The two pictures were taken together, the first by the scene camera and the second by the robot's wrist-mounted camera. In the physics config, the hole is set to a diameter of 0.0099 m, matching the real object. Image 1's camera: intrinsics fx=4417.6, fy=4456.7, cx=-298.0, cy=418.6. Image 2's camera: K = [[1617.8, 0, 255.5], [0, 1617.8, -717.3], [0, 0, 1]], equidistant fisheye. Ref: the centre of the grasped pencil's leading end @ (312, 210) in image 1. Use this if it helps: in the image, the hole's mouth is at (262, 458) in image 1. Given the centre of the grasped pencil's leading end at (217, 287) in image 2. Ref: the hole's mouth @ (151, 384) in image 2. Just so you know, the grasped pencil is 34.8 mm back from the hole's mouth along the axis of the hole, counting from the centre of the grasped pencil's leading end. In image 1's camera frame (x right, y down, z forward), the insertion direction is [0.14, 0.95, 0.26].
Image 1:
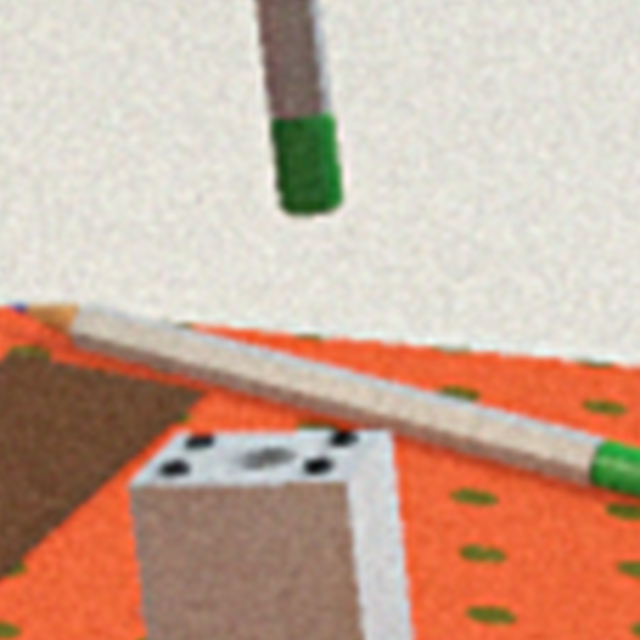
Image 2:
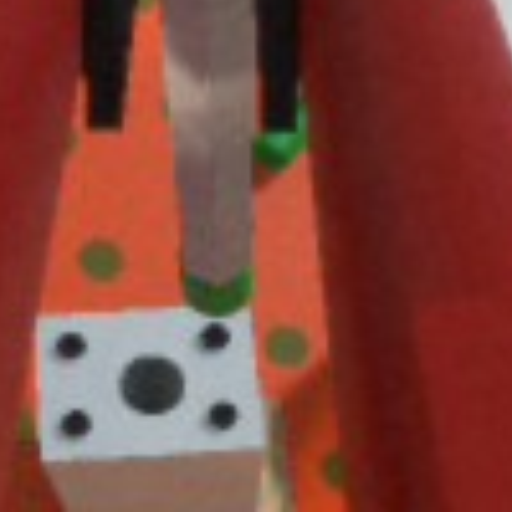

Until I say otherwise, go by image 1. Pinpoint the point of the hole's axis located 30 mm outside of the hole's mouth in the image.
(239, 254)

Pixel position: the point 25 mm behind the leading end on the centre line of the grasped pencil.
(291, 35)

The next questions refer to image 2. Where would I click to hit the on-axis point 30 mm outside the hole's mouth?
(143, 332)

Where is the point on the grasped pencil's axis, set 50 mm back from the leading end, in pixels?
(210, 143)

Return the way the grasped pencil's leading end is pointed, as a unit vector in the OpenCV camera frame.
[-0.01, 0.81, 0.59]

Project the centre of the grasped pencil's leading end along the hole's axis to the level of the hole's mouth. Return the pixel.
(217, 353)

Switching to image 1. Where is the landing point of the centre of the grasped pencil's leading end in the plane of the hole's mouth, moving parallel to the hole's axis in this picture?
(338, 447)

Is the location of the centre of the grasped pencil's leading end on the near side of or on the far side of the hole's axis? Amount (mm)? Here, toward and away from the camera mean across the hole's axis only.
far side, 1.1 mm

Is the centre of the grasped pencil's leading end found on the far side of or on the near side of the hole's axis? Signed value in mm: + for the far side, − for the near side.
1.1

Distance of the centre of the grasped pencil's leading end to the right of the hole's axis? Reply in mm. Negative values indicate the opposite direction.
10.8

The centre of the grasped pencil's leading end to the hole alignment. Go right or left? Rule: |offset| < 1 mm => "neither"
left

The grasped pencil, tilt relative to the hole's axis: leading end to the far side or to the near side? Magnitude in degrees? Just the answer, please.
near side, 1°

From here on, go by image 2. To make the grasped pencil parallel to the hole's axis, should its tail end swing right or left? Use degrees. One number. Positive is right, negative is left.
1
